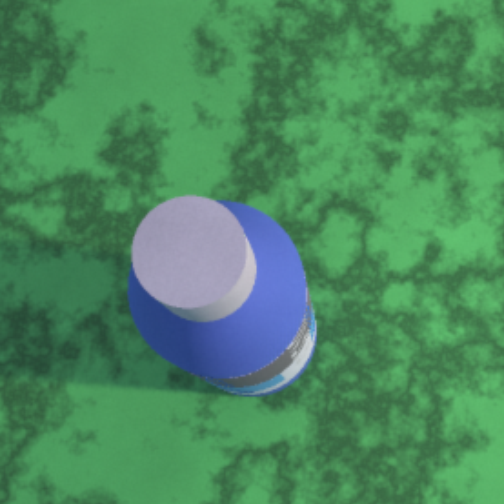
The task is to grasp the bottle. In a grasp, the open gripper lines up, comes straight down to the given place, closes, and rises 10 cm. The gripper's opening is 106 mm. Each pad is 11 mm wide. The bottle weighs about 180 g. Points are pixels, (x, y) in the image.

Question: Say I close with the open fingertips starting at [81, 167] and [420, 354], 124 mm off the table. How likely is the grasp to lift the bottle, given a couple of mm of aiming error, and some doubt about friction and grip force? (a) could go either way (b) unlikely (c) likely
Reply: a
